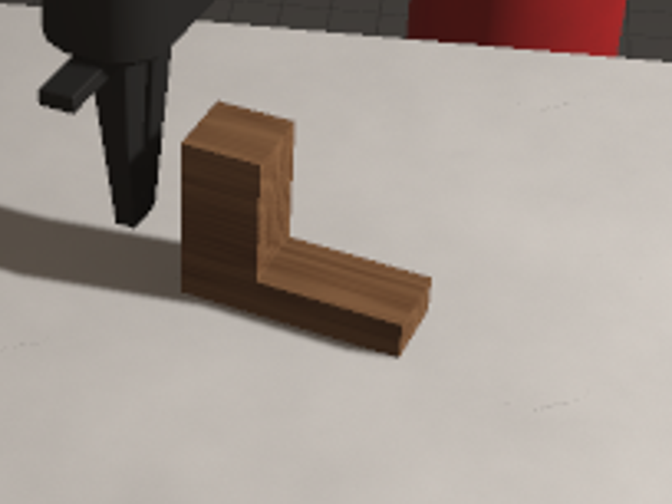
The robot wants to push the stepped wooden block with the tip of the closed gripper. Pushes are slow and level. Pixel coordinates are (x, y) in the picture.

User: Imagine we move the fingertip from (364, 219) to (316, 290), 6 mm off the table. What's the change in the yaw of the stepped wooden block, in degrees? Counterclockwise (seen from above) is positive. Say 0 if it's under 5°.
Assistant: -35
